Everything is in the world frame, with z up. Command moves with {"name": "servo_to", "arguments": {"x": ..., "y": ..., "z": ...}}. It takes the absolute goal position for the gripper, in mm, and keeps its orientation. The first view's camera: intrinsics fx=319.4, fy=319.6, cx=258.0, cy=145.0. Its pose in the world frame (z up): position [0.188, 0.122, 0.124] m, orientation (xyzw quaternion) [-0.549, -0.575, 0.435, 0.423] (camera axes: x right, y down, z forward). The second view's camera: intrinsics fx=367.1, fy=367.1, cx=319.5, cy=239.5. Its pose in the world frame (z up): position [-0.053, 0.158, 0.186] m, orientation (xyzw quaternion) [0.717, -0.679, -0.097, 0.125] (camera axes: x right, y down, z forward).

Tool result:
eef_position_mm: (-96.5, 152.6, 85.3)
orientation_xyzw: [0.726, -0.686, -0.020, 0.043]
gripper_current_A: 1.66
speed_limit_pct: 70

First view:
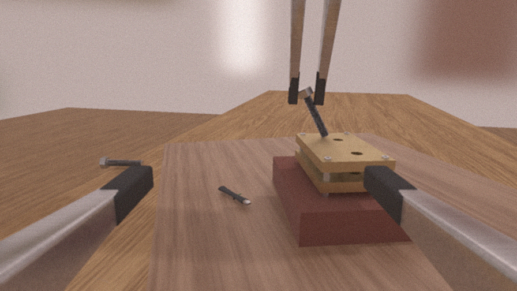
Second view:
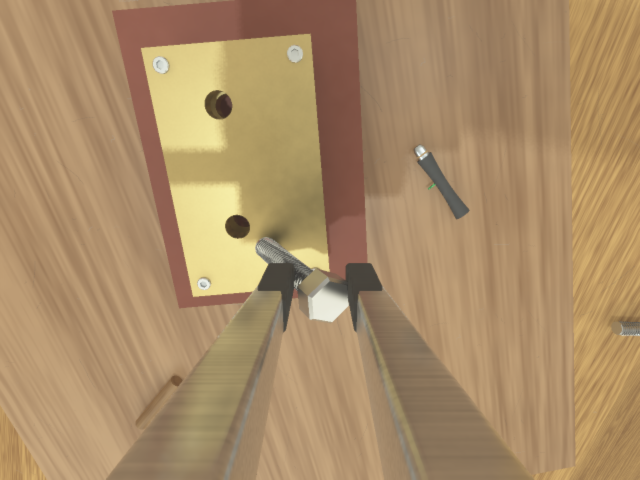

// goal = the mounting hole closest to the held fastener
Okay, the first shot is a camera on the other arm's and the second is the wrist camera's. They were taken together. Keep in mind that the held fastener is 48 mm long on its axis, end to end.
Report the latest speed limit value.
70%
